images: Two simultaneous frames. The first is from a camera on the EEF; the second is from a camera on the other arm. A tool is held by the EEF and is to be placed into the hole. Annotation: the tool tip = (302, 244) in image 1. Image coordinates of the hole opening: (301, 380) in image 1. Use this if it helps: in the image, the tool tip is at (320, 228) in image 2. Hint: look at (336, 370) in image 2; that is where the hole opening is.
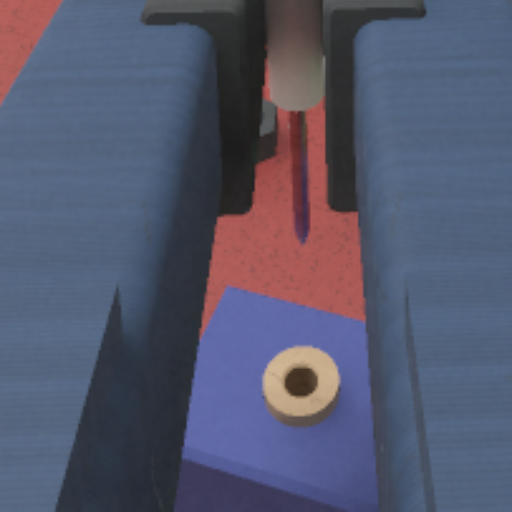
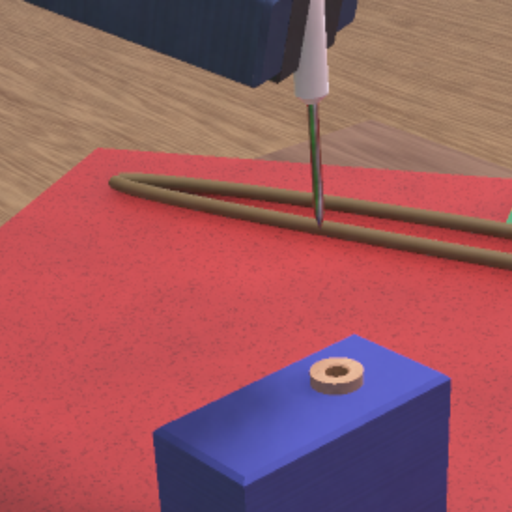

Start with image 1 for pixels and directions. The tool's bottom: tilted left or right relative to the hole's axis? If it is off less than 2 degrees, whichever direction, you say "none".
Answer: none
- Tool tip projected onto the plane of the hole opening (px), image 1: (312, 392)
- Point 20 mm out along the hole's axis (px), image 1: (294, 287)
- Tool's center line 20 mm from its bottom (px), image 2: (313, 125)

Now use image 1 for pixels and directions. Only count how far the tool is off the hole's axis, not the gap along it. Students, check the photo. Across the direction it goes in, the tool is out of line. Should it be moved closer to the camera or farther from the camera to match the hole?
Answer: Farther

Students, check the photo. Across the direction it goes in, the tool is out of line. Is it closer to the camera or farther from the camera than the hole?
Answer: Closer
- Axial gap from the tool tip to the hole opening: 30.8 mm
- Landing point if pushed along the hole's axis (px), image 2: (323, 372)
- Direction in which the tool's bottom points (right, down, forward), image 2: [0.12, 0.80, 0.59]

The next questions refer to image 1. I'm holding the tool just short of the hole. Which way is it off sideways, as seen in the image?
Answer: Right.

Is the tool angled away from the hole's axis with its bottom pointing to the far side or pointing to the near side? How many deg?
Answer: 2 degrees to the far side
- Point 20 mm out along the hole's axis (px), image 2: (334, 279)
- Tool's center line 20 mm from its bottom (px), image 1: (298, 130)
